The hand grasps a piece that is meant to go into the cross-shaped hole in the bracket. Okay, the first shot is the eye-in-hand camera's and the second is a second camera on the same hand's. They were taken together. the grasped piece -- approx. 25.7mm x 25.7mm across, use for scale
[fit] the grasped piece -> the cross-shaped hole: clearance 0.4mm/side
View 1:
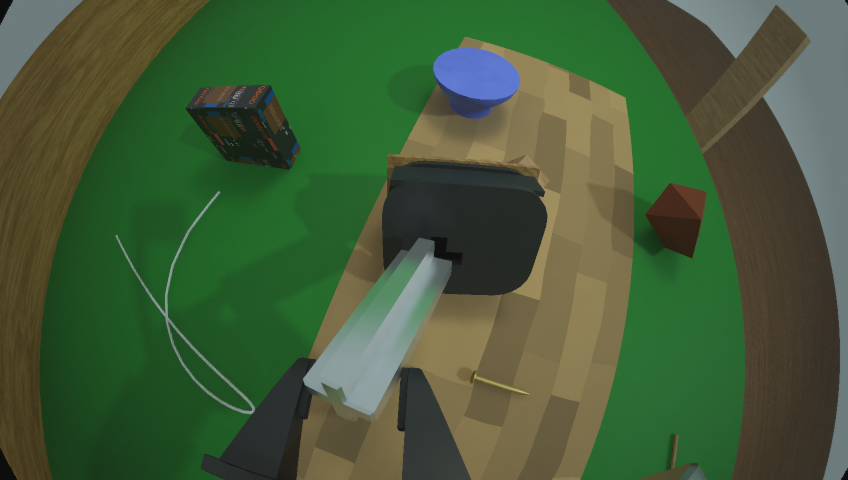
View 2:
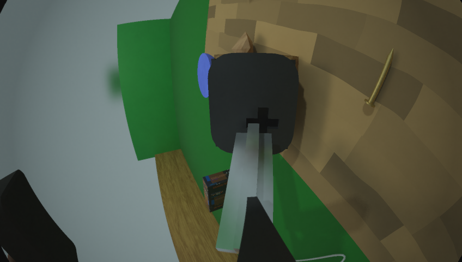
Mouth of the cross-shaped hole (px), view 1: (437, 257)
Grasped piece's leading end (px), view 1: (426, 260)
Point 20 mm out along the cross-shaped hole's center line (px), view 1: (437, 283)
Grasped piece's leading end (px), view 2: (253, 135)
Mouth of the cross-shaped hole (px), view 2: (262, 123)
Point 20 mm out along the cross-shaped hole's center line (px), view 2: (264, 133)
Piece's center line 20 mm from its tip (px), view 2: (252, 156)
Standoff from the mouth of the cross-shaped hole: 11.2 mm
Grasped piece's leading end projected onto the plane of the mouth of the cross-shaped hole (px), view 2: (254, 129)
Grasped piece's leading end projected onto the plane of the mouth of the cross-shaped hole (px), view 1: (427, 246)
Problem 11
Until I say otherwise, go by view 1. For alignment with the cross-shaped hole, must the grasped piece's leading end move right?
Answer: Yes
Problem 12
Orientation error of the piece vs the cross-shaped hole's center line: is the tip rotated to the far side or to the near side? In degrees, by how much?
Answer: 3° to the far side
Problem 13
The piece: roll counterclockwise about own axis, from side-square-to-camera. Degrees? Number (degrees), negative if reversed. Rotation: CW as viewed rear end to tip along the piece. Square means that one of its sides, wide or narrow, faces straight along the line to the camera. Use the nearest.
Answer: 23
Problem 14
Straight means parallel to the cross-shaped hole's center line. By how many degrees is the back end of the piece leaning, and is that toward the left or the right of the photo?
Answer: 19°, toward the left.
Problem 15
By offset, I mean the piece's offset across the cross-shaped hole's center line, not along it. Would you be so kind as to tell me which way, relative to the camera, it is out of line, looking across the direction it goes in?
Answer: Toward the camera
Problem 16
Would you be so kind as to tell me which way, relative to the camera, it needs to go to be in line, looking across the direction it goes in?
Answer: Away from the camera
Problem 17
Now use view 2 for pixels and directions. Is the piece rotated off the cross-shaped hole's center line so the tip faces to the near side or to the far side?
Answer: Near side
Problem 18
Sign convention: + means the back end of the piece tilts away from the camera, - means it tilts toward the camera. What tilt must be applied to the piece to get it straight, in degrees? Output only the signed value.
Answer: -19
